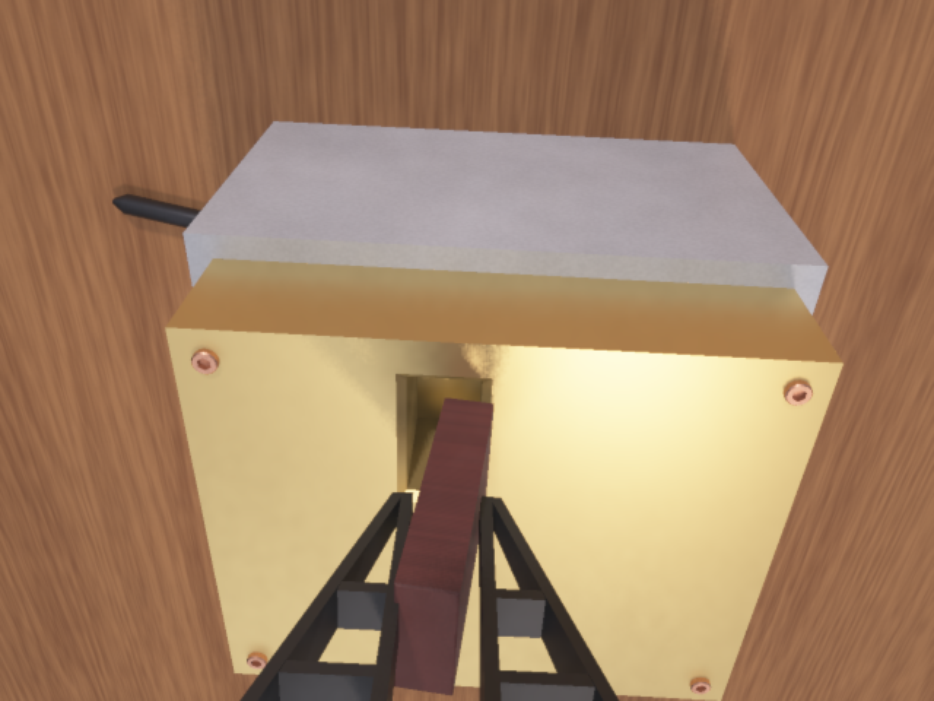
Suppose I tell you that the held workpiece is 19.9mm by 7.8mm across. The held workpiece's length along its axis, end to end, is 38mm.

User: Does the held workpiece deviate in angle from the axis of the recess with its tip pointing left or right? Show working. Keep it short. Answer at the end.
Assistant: Tip at [466, 448]
30 mm back along its center line: [435, 592]
If it were straight, that would be at [458, 596]
The difference has a component of 22.6 px left
At about 7.57 px/mm, that's 22.6 / 7.57 = 3.0 mm
Its rear end leans asin(3.0 / 30) = 6° that way, so its tip points right
Answer: Right
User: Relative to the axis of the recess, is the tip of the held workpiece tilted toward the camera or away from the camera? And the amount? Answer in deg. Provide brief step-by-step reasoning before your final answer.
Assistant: Tip at [466, 448]
30 mm back along its center line: [435, 592]
If it were straight, that would be at [458, 596]
The difference has a component of 0.8 px toward the camera
At about 5.06 px/mm, that's 0.8 / 5.06 = 0.2 mm
Its rear end leans asin(0.2 / 30) = 0° that way
Answer: 0°
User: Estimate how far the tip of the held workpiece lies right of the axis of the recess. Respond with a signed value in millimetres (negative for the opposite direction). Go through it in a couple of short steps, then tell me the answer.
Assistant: Tip at [466, 448], recess at [442, 443]
Gap along the axis ≈ 0.6 mm
Pushed straight in, it lands at [466, 446]
Its miss has a component of 24.5 px right
Scale that way ≈ 6.07 px/mm
Offset = 24.5 / 6.07 = 4.0 mm
Answer: 4.0
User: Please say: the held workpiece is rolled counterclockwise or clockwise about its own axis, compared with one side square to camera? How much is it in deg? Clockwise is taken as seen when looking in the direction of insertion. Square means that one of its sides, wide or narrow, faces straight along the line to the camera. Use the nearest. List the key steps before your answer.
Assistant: Across its tip, its midline runs from [442, 445] to [490, 451]
Square to the camera, that would run from [443, 443] to [489, 453]
So it's rolled about 6° counterclockwise
Answer: Counterclockwise, 6°
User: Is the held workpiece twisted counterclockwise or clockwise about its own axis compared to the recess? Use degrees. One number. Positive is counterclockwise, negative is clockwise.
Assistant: -1
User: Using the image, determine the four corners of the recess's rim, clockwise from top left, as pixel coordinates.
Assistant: [405, 381], [482, 385], [475, 499], [405, 495]
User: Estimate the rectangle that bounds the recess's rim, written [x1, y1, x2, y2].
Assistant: [405, 381, 482, 499]
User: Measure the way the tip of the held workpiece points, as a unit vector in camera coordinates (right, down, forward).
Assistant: [0.14, -0.53, 0.84]
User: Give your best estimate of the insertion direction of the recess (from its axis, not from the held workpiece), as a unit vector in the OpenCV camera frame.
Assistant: [0.04, -0.54, 0.84]
